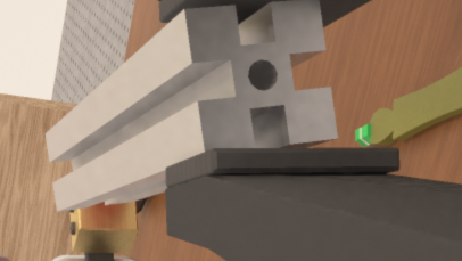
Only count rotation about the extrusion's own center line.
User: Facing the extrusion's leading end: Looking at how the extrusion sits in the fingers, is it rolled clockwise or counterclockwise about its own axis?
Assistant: clockwise
